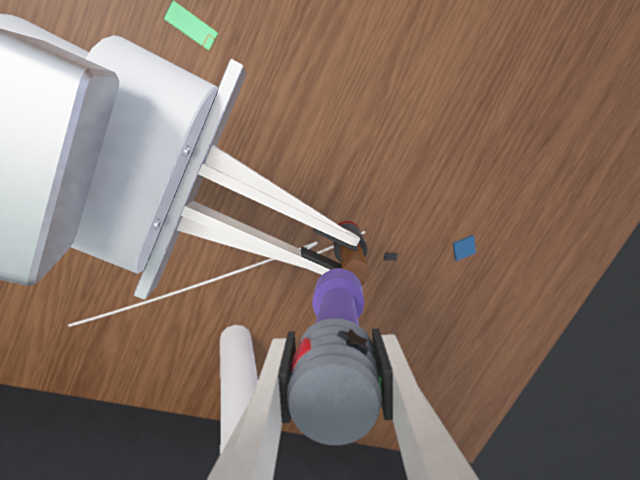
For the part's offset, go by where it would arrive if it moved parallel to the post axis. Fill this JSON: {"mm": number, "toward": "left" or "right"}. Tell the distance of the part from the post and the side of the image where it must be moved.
{"mm": 9.2, "toward": "right"}
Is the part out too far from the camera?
Yes
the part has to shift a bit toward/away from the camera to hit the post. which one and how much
toward, 6.8 mm
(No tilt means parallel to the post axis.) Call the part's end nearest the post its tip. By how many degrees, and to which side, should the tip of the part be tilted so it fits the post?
2° to the left
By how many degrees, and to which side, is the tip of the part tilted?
2° to the right
